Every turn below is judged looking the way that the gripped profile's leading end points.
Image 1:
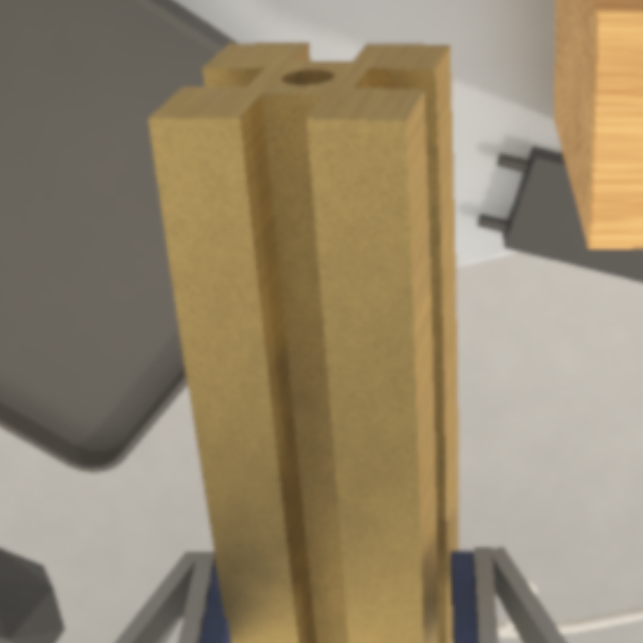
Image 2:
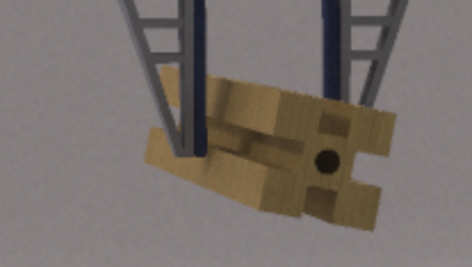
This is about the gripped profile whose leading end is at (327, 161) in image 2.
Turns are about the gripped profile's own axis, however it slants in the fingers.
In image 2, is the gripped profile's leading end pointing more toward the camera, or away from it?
toward
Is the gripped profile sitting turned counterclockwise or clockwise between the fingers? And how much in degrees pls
counterclockwise, 11.5°
